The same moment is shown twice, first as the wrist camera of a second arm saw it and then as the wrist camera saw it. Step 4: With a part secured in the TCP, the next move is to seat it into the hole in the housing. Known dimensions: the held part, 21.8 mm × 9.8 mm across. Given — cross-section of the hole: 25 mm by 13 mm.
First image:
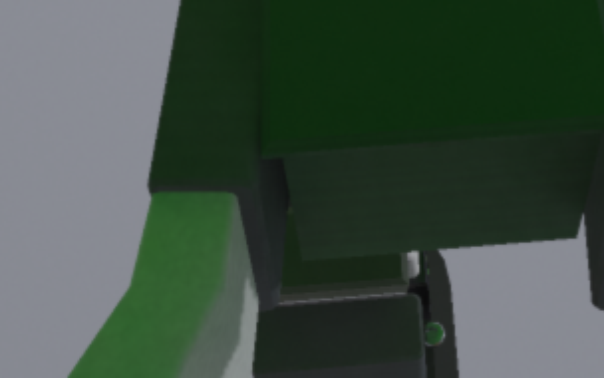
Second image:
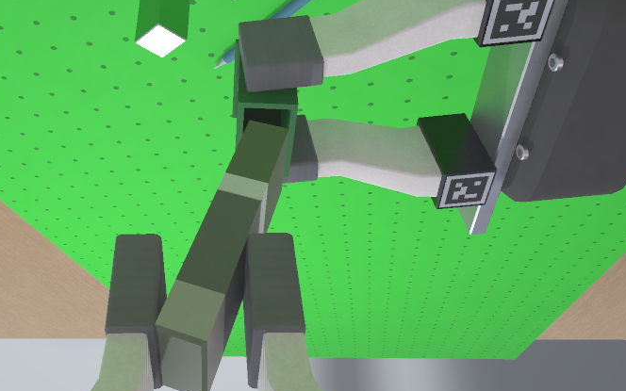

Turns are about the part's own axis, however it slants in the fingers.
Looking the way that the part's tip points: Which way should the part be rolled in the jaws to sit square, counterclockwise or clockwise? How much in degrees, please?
0 degrees

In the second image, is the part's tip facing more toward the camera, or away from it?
Away

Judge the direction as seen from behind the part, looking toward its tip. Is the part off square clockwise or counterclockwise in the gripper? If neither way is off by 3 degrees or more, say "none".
none
